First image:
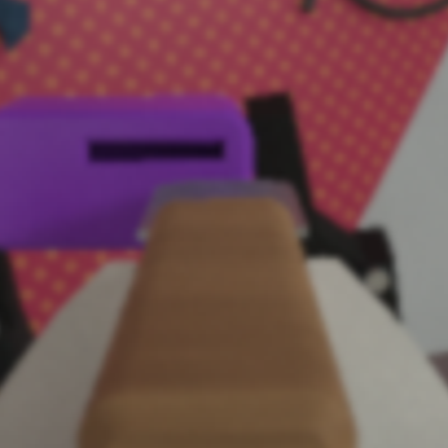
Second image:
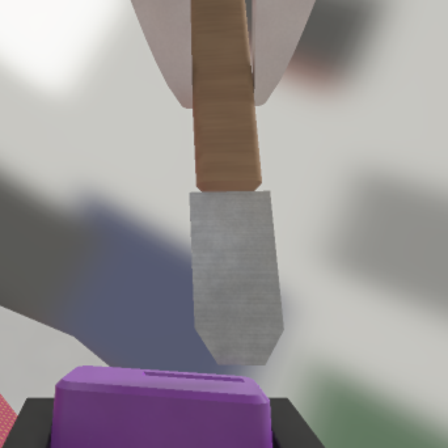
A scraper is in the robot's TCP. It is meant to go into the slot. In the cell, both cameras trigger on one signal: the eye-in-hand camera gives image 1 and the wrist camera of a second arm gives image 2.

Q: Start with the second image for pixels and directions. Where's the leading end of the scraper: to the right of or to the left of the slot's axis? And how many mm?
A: right, 11.8 mm
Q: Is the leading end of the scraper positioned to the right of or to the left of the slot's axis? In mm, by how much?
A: right, 11.8 mm
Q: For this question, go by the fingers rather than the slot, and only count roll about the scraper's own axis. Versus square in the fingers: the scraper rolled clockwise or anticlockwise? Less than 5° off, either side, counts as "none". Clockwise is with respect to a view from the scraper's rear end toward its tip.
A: none
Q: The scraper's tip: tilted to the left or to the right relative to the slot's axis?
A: right
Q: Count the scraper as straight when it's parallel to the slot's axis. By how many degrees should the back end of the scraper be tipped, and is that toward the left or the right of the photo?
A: 2.1°, toward the right.
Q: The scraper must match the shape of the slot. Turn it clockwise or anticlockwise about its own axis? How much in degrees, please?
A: clockwise, 0.3°
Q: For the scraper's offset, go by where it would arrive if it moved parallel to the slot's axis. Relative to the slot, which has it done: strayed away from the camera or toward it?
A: toward
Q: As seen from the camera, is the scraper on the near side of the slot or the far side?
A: near
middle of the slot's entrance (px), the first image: (155, 152)
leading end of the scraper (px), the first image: (224, 181)
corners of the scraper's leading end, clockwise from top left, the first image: (191, 180), (257, 179), (257, 182), (191, 184)
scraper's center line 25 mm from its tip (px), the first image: (223, 209)
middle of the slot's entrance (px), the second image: (192, 376)
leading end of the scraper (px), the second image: (241, 364)
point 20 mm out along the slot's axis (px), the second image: (191, 292)
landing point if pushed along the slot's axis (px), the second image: (241, 383)
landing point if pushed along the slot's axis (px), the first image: (223, 177)
